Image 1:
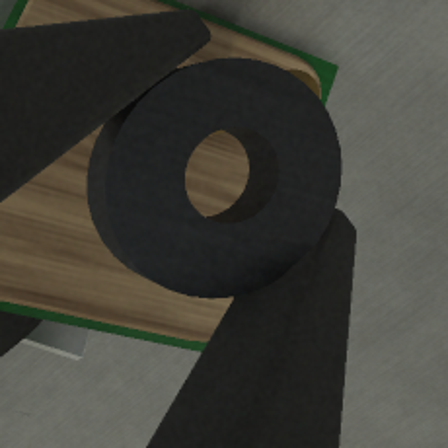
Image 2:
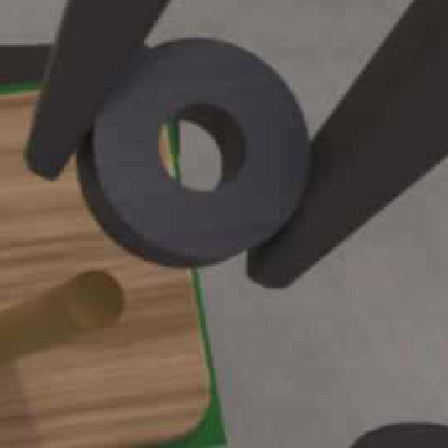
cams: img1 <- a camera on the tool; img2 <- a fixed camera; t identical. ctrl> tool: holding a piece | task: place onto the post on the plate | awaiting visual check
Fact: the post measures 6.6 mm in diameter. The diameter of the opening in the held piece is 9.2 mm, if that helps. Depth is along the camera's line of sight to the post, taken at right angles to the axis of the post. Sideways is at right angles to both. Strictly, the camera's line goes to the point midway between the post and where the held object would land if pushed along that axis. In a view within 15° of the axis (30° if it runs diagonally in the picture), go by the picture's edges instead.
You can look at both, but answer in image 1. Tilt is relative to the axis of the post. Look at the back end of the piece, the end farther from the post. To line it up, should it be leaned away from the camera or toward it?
Toward it

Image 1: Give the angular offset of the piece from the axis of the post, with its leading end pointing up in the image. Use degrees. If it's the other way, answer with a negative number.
+2

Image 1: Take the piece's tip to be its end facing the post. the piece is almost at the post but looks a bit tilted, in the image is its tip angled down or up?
its tip is angled up.

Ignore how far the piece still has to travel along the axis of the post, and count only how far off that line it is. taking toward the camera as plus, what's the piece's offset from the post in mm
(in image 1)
+13.6 mm

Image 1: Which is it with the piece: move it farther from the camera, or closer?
Move it farther from the camera, 13.6 mm.

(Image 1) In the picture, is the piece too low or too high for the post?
It's too low in the picture.
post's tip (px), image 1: [294, 95]
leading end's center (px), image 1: [206, 172]
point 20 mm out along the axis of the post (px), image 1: [358, 80]
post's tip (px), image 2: [96, 299]
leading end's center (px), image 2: [180, 163]
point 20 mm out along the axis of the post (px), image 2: [155, 275]
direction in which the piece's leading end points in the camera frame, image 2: [-0.20, 0.15, 0.97]
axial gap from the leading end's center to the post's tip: 9.0 mm
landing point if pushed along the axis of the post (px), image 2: [153, 178]
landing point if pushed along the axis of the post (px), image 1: [186, 172]

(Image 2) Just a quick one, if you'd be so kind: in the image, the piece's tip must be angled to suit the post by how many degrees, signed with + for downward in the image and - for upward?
-2°

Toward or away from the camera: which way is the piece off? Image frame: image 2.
Away from the camera

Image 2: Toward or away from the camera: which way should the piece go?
Toward the camera
